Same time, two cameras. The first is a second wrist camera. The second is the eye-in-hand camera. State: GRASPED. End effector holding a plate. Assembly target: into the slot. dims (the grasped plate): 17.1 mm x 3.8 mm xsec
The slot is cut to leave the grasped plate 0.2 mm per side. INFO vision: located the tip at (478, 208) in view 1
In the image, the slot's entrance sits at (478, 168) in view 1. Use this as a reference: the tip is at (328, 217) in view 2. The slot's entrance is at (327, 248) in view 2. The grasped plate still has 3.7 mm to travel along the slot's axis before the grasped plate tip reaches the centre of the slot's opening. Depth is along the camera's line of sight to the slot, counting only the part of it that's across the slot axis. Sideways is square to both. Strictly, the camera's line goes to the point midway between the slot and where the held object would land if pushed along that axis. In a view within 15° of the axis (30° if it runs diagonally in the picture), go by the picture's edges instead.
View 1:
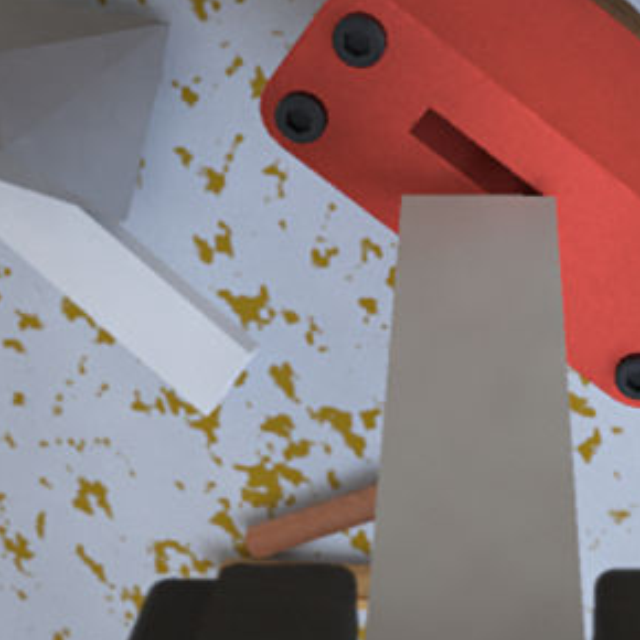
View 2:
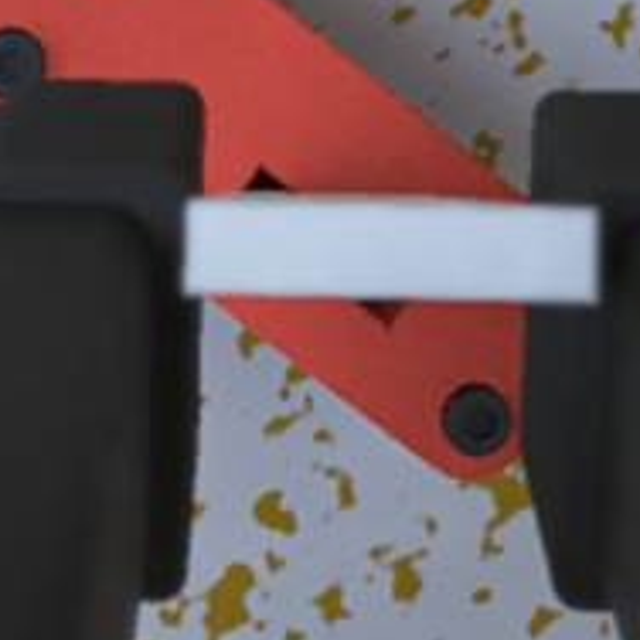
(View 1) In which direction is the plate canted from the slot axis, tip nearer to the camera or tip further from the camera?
Nearer
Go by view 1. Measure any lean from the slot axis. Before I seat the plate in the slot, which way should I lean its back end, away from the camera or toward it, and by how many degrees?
Toward the camera, by 3 degrees.
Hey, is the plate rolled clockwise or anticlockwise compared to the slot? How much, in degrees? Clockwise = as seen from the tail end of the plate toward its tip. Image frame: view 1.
Anticlockwise, 36 degrees
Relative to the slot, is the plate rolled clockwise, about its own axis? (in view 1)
No
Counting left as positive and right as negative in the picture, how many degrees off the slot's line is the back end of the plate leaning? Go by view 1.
-13°
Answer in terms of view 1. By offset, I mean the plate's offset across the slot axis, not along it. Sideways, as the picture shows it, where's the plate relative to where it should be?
Too far right
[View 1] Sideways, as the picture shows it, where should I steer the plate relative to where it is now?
Further left
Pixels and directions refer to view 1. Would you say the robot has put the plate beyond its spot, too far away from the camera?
Yes
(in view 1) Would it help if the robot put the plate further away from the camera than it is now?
No
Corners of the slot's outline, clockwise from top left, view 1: (428, 108), (549, 202), (527, 226), (407, 133)
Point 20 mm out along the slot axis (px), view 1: (440, 252)
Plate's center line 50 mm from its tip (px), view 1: (475, 552)
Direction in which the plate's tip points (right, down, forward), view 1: [0.03, -0.62, 0.78]
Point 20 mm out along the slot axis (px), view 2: (384, 292)
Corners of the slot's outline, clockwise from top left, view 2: (262, 167), (420, 288), (391, 328), (232, 206)
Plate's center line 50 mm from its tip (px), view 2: (353, 230)
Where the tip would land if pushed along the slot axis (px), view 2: (319, 210)
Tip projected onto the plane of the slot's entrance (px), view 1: (484, 193)
